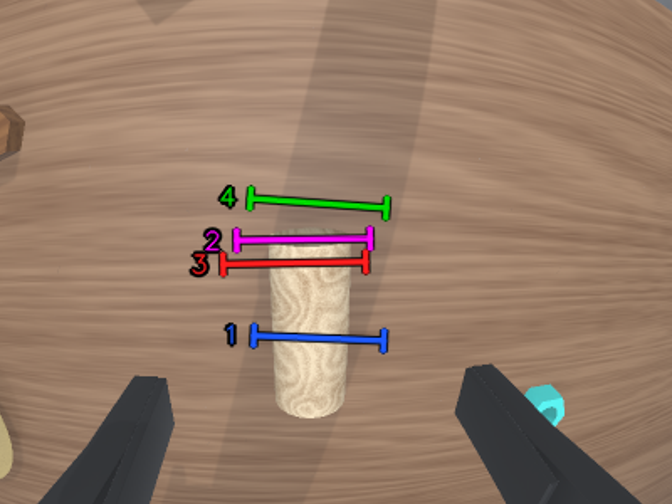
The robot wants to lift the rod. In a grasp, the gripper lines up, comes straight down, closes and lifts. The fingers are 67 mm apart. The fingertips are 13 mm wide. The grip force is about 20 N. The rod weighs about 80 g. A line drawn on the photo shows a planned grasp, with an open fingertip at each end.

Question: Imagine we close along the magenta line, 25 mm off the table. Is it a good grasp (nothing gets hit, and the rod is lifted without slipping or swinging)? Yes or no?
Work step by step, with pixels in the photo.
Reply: Open fingertips: [236, 240] and [370, 238]
Way in: clear.
The fingers overlap it by 17 mm from their tips.
Width at the pads: 40 mm
Once gripped, the pads press on it about 15° from head-on.
Weight: about 80 g
Center of mass: [310, 324], 47 mm horizontally from the middle of where it's gripped
The pads can hold that.
Answer: Yes
